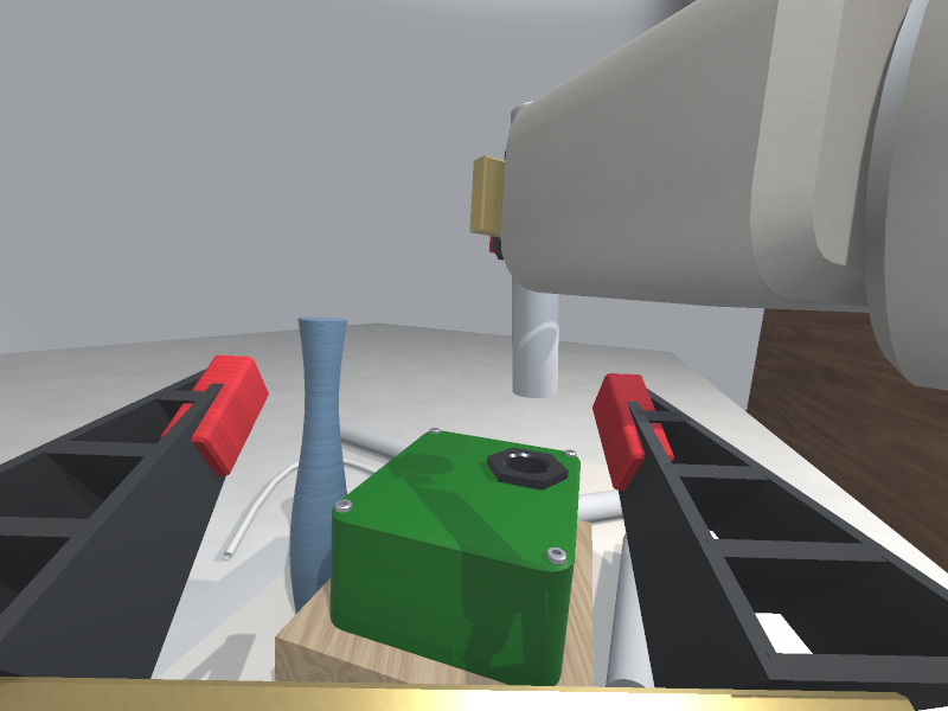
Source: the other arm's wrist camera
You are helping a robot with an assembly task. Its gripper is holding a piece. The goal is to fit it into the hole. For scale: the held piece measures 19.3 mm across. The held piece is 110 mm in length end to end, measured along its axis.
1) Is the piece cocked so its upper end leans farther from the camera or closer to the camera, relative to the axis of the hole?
closer
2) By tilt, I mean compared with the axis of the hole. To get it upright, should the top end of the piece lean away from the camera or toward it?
away
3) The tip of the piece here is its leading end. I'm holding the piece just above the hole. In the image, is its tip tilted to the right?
Yes
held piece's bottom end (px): (534, 391)
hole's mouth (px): (527, 462)
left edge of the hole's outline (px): (505, 460)
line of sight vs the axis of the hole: 67°
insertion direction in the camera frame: [-0.07, 0.99, 0.15]
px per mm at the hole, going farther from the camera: 0.9
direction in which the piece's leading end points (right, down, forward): [0.03, 0.98, 0.20]
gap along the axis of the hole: 33 mm
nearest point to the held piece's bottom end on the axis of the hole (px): (533, 390)
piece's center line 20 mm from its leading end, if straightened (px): (539, 345)
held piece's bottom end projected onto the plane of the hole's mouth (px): (528, 464)
